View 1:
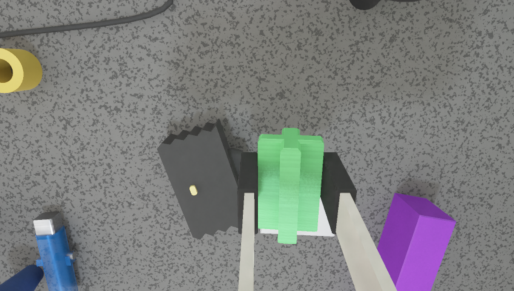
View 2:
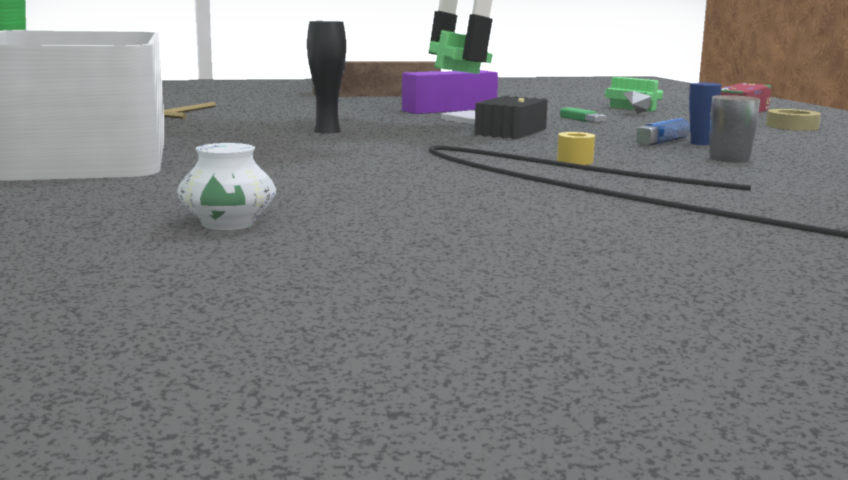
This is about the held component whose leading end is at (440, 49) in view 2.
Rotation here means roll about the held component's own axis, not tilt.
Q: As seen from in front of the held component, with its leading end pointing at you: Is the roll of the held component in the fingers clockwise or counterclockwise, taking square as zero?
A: clockwise

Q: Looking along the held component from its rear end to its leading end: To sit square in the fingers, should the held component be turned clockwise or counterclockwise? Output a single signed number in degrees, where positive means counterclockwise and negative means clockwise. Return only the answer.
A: -6

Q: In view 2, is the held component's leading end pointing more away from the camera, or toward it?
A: toward

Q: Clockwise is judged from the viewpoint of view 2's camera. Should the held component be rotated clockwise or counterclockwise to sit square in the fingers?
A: counterclockwise

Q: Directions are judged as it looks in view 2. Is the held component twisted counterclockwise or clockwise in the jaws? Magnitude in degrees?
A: clockwise, 6°
